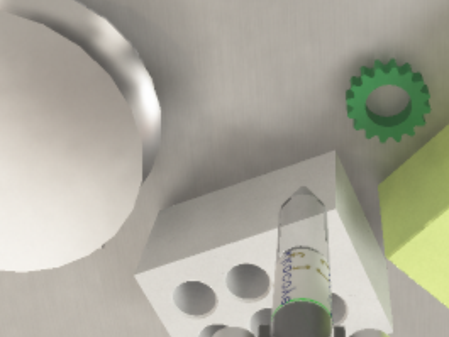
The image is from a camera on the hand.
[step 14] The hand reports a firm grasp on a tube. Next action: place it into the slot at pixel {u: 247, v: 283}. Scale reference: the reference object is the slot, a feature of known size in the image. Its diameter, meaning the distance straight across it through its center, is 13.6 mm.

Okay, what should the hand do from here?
Shift the tube 13.1 mm left and 37.8 mm away from the camera. Then slide it straight in.

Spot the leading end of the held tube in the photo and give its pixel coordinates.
(303, 191)

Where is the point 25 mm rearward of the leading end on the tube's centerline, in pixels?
(302, 246)

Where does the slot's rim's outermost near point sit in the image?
(249, 265)

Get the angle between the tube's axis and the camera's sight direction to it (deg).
33

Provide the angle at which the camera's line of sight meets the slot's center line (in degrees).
41

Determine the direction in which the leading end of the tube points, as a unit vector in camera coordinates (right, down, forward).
[0.00, -0.32, 0.95]

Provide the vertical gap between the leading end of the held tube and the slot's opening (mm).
3.5

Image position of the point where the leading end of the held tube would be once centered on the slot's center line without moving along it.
(245, 291)

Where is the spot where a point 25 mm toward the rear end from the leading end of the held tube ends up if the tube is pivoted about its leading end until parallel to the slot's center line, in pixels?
(299, 248)

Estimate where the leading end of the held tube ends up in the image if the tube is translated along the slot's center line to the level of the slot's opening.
(304, 184)
